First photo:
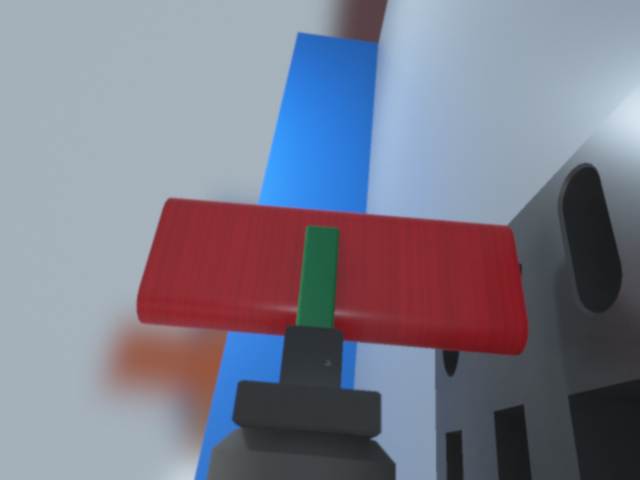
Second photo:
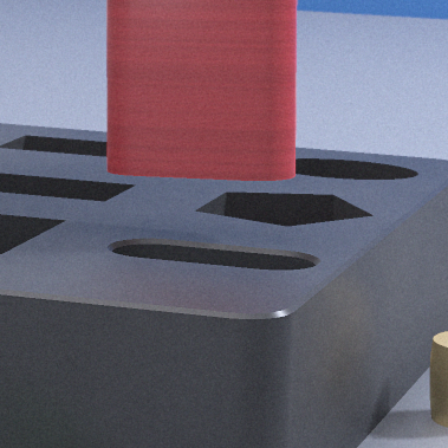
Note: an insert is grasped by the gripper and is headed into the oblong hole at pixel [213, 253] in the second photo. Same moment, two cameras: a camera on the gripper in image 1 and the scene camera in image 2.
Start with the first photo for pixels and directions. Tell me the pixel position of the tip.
(509,287)

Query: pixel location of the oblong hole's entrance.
(585,235)

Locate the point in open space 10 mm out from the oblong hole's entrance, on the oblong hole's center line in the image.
(550,230)

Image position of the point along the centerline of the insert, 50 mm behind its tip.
(348,273)

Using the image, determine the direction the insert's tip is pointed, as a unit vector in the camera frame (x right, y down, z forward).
[1.00, 0.08, -0.01]

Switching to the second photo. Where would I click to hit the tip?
(200,173)

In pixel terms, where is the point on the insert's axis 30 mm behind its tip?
(200,34)

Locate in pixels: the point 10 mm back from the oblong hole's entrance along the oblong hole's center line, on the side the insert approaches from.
(214,207)

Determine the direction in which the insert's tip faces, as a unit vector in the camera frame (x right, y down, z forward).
[0.00, 0.98, 0.19]

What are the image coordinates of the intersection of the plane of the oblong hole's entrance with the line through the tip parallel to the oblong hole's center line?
(198,231)

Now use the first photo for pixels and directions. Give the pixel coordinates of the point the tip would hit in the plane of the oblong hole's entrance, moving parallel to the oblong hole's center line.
(550,292)

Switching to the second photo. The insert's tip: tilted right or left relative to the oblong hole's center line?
right

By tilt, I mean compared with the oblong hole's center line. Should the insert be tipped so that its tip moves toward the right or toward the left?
Its tip should move toward the left.

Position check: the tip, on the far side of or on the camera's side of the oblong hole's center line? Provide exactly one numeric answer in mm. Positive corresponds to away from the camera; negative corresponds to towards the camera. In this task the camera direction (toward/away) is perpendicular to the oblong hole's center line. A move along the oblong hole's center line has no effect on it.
+22.0

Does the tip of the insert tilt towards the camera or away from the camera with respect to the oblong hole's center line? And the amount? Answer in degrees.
towards, 3 degrees

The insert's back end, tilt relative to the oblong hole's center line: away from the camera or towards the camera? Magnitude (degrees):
away, 3 degrees
